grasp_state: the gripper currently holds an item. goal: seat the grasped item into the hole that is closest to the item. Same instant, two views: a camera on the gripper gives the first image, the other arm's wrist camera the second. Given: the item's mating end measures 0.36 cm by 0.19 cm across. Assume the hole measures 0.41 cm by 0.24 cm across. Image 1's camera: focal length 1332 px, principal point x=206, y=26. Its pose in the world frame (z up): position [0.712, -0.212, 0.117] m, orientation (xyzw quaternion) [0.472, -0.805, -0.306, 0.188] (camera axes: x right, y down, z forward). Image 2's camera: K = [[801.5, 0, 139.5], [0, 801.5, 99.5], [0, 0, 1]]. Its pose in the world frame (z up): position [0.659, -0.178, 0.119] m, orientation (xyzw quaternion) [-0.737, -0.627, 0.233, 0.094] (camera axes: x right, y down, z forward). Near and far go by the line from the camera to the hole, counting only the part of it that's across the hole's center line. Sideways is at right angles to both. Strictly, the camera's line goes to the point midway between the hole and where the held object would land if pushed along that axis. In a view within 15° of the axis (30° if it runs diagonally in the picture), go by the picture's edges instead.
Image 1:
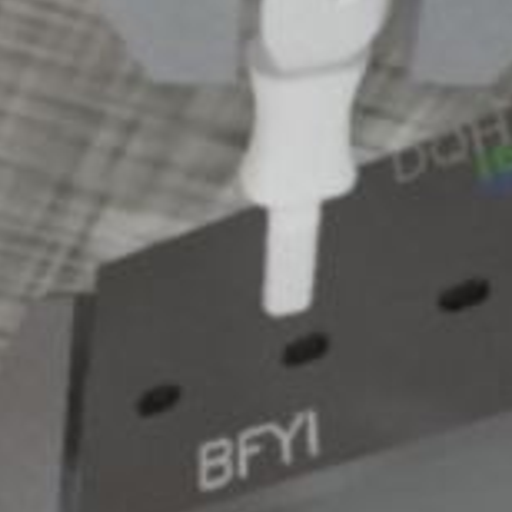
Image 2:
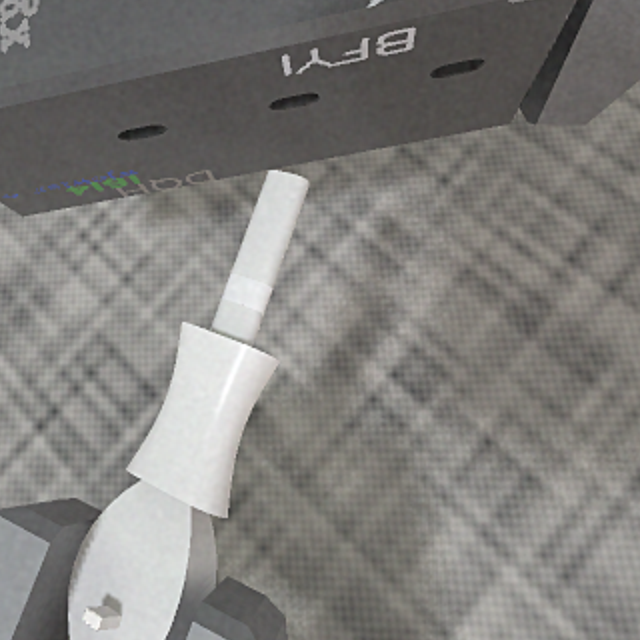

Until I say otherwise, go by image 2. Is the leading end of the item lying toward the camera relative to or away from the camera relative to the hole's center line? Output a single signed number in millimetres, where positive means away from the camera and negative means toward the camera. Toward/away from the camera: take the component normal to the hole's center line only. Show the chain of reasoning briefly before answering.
Image 2: tip at x=289, y=176, hole at x=294, y=101
Image 1: tip at x=287, y=302, hole at x=305, y=349
Let g be the gap along the axis, d the offset away from image 2's camera, and s the offset to the right in image 2
s ≈ -1.7 mm
In image 2 it looks 5.9 mm out along the axis: 0.93 g + 0.37 d = 5.9
In image 1 it looks 1.1 mm across the axis (right is positive): 0.46 d - 0.89 s = 1.1
Solving: g = 6.7 mm, d = -0.9 mm
Answer: -0.9
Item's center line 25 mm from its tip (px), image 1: x=307, y=56
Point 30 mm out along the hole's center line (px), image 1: x=109, y=104
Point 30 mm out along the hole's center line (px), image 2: x=377, y=483
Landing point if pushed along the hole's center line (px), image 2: x=273, y=102
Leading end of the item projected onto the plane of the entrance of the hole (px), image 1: x=325, y=351
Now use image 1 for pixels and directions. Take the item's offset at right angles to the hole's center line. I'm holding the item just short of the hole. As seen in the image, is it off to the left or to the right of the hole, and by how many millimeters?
To the right, 1.1 mm
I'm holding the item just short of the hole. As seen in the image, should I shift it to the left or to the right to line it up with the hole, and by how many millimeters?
To the left, 1.1 mm
